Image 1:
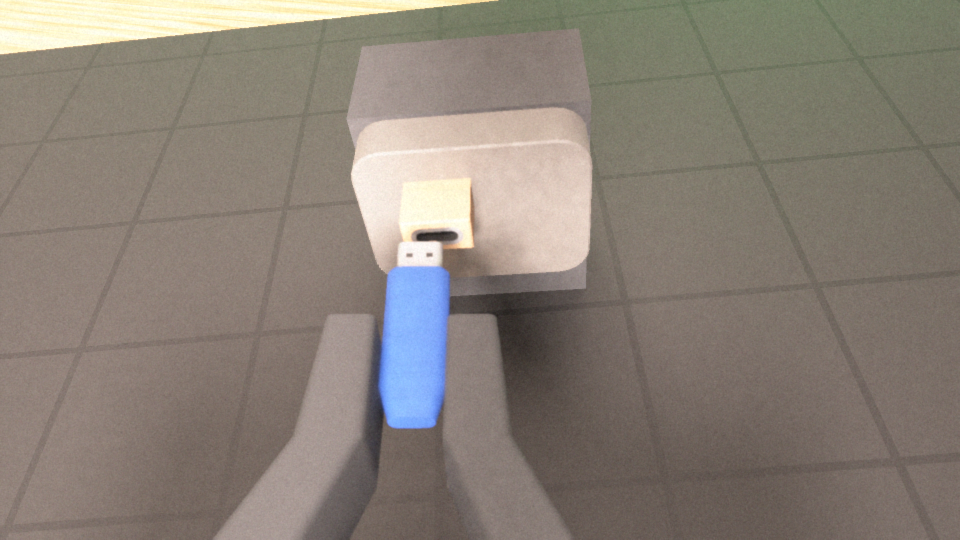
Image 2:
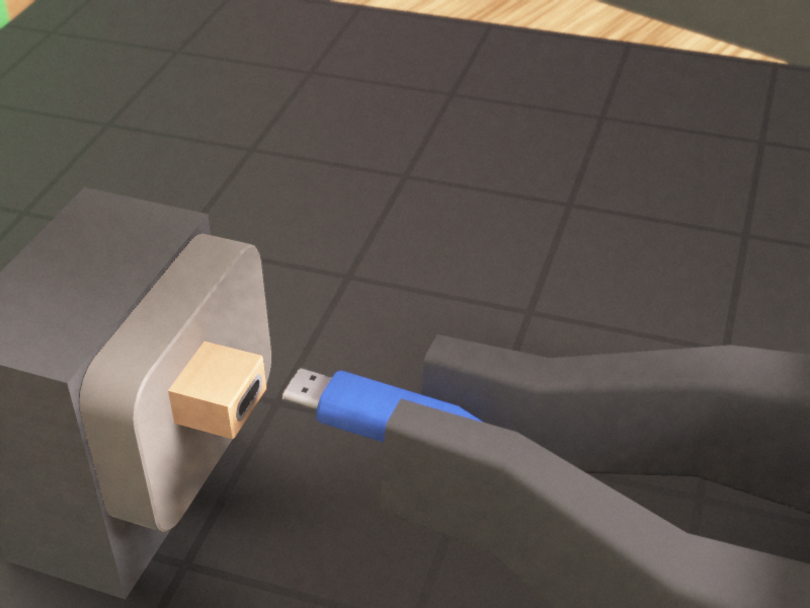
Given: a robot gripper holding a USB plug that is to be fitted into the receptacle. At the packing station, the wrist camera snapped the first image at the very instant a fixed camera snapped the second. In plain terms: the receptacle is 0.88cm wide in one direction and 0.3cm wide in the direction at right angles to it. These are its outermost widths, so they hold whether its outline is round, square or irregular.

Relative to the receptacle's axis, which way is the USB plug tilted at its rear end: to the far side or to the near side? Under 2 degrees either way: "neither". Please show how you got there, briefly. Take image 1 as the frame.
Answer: Leading end at [420, 245]
30 mm back along its center line: [413, 390]
If it were straight, that would be at [409, 382]
The difference has a component of 7.7 px to the far side
At about 3.34 px/mm, that's 7.7 / 3.34 = 2.3 mm
Its rear end leans asin(2.3 / 30) = 4° that way, so its leading end points to the near side
So: far side

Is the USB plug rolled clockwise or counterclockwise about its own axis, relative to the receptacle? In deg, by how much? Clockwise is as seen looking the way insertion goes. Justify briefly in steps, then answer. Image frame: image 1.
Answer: Across its leading end, its midline runs from [398, 245] to [442, 245]
Matched to the receptacle, that would run from [399, 246] to [442, 243]
So it's rolled about 5° clockwise
So: 5 degrees clockwise

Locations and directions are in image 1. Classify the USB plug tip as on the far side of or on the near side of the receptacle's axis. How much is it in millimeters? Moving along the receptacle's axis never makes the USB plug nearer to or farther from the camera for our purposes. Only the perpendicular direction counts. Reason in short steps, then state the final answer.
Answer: Image 1: leading end at [420, 245], receptacle at [437, 236]
Image 2: leading end at [291, 384], receptacle at [249, 397]
Let g be the gap along the axis, d the offset away from image 1's camera, and s the offset to the right in image 1
s ≈ -3.1 mm
In image 1 it looks 1.8 mm out along the axis: 0.72 g + 0.69 d + 0.01 s = 1.8
In image 2 it looks -4.2 mm across the axis (down is positive): 0.8 d - 0.61 s = -4.2
Solving: g = 9.8 mm, d = -7.6 mm
So: 7.6 mm to the near side

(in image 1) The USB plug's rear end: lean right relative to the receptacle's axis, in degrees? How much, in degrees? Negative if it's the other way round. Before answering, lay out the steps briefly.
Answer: Leading end at [420, 245]
30 mm back along its center line: [413, 390]
If it were straight, that would be at [409, 382]
The difference has a component of 4.4 px right
At about 6.28 px/mm, that's 4.4 / 6.28 = 0.7 mm
Its rear end leans asin(0.7 / 30) = 1° that way, so its leading end points left
So: 1
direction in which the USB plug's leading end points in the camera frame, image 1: [-0.01, -0.80, 0.60]
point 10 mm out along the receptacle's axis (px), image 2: [298, 410]
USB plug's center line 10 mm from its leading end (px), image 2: [343, 400]
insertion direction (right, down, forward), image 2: [-0.94, -0.22, 0.27]
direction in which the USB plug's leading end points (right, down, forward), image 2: [-0.94, -0.27, 0.21]
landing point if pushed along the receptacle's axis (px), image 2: [241, 371]
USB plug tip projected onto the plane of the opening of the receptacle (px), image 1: [423, 208]

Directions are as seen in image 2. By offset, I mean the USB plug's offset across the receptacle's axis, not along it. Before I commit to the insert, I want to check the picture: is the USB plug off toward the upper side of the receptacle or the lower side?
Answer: It's off toward the upper side in the picture.

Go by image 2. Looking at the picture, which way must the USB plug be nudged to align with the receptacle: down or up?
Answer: Down

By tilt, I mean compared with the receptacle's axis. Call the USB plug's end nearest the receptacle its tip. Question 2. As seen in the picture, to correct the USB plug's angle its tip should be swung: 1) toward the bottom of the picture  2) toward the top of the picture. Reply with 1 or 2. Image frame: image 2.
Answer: 1

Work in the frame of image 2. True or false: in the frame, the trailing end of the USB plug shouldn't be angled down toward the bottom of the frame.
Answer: True
